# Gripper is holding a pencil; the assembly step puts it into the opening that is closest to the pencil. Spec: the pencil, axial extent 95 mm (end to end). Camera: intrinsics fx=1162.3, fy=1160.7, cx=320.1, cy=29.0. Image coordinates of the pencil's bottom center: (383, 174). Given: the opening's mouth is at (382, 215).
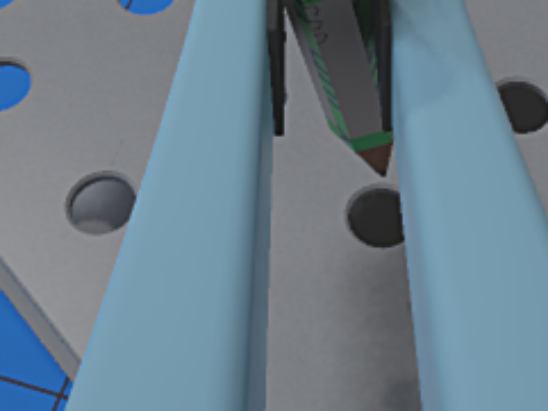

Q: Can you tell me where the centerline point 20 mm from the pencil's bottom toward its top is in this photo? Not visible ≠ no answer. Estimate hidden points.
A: (361, 106)
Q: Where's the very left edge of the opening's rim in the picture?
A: (348, 214)
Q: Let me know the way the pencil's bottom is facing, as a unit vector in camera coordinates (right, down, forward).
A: [0.18, 0.53, 0.83]
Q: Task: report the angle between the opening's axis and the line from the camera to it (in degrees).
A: 29.5 degrees
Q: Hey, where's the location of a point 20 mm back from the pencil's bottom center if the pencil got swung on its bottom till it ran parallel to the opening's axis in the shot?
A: (385, 91)
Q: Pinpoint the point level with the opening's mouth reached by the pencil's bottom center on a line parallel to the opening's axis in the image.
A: (382, 214)
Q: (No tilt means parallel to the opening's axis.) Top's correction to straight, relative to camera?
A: 6.4° away from the camera.
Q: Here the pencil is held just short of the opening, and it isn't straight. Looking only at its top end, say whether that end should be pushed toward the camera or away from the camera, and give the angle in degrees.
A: Away from the camera, 6.4°
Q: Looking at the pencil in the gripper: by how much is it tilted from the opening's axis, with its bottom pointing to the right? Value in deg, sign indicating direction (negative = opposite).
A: 8.3
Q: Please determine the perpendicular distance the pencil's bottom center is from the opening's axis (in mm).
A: 0 mm
